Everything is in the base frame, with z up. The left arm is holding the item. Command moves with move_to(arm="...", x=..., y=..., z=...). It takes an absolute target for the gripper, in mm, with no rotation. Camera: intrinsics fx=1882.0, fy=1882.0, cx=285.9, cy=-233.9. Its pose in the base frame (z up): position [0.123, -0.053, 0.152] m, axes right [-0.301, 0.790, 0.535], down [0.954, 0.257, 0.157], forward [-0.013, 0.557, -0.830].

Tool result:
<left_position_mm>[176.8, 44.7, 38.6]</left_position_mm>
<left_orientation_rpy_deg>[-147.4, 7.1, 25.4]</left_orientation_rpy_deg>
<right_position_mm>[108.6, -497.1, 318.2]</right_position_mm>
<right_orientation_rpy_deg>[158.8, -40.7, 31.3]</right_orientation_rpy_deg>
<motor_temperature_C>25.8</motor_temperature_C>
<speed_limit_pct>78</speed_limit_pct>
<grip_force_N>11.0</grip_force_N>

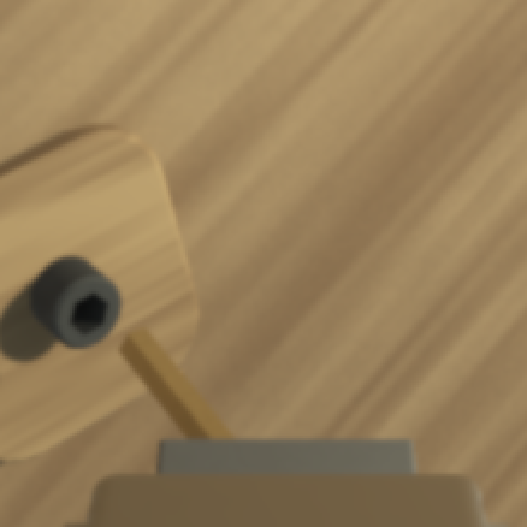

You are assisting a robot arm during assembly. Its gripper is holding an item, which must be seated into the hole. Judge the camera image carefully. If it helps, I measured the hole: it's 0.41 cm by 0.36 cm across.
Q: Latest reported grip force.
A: 11.0 N
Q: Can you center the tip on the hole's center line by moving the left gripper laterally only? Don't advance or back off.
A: move_to(arm="left", x=177.3, y=44.0, z=38.6)
